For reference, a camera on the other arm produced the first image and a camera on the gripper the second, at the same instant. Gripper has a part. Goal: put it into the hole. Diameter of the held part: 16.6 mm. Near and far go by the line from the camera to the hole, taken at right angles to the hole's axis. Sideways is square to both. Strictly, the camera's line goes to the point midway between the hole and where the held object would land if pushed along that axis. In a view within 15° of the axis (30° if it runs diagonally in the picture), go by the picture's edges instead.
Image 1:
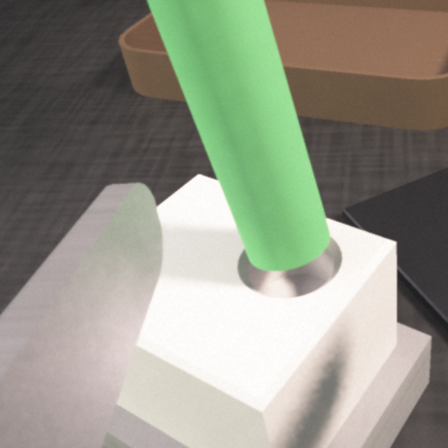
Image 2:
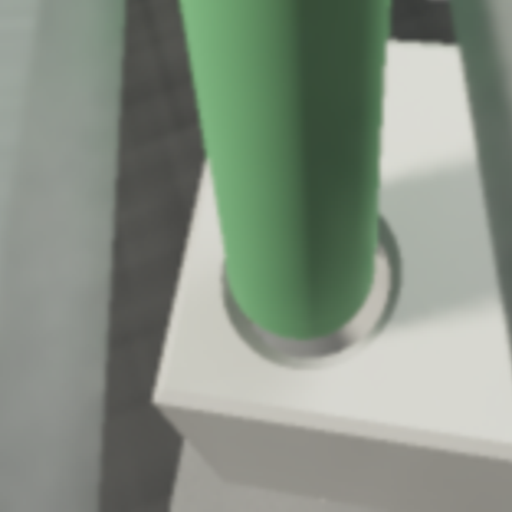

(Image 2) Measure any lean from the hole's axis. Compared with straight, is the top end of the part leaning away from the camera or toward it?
Toward
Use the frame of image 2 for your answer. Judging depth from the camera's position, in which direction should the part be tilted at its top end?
Away from the camera's position
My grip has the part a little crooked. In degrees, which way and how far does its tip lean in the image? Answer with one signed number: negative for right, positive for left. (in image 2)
8°
